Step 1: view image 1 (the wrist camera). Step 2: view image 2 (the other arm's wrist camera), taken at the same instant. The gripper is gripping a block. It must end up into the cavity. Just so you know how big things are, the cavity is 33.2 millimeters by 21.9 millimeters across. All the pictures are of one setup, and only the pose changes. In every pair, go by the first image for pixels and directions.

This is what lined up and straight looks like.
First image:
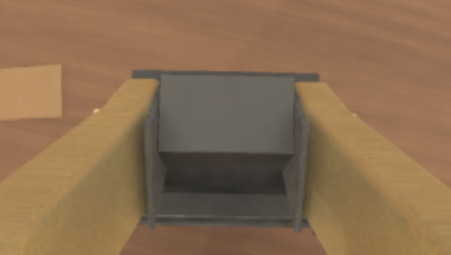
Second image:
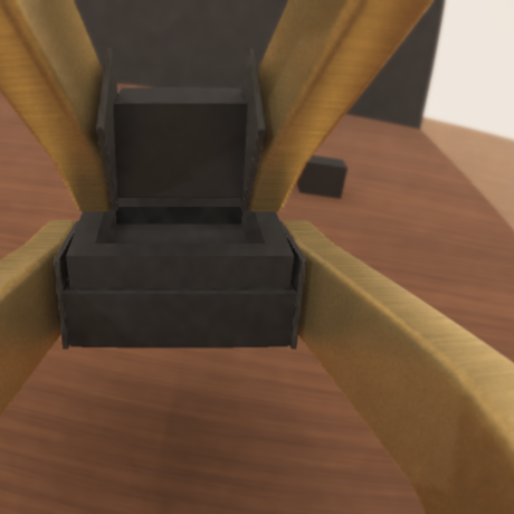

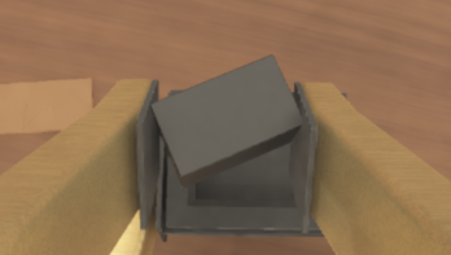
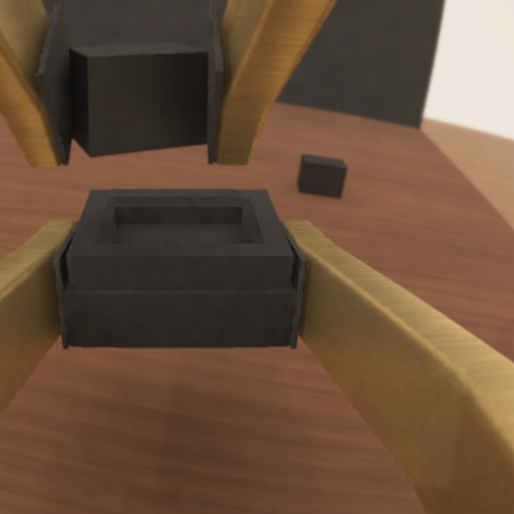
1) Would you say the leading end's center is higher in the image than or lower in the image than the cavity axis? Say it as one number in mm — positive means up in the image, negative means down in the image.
+2.5
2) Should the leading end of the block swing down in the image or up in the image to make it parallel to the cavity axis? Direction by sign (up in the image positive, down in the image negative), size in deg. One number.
0
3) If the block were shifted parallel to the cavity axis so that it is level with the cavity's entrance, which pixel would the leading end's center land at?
[222, 148]
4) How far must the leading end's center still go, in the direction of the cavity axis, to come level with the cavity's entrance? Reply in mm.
18.6 mm

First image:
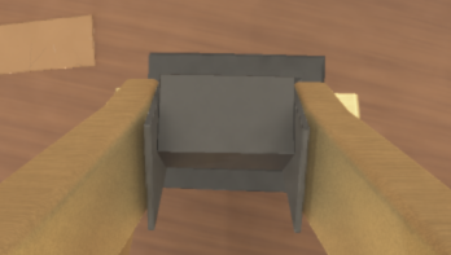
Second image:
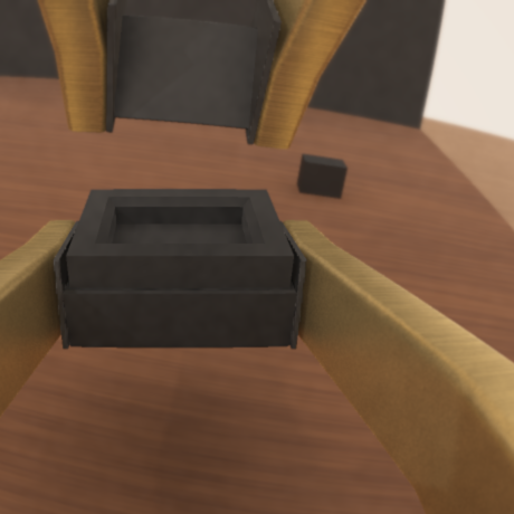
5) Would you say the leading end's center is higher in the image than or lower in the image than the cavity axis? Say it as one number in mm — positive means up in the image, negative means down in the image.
-2.3
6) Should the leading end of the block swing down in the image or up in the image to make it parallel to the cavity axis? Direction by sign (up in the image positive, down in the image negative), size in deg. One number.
+14
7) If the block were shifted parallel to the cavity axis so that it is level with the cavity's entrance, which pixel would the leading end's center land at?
[232, 131]
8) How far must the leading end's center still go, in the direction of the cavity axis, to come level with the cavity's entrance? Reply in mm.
24.1 mm

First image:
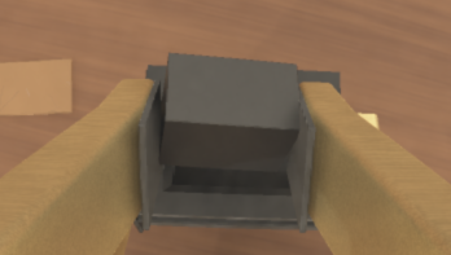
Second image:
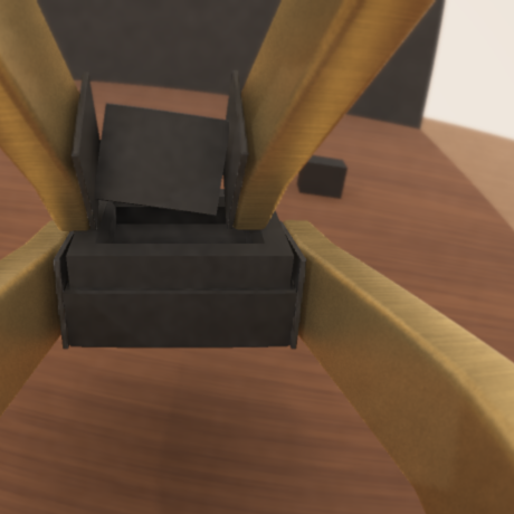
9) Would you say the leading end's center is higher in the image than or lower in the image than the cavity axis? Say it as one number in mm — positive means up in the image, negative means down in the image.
0.0
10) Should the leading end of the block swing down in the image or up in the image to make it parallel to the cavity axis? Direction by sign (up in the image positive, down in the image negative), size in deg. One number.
+15
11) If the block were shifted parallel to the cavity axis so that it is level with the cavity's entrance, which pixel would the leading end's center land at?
[218, 140]
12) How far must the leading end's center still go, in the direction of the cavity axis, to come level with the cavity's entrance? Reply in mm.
4.2 mm

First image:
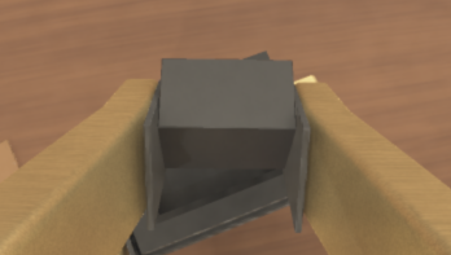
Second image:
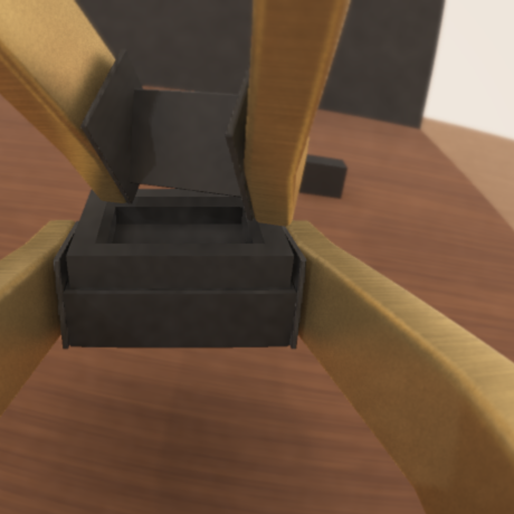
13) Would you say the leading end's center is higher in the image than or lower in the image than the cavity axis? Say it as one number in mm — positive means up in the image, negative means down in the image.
+1.0
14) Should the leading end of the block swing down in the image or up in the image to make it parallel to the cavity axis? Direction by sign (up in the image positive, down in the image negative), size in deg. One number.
+13
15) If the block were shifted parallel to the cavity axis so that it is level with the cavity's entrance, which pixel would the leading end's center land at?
[222, 144]
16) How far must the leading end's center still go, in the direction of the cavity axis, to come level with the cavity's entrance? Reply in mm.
8.6 mm
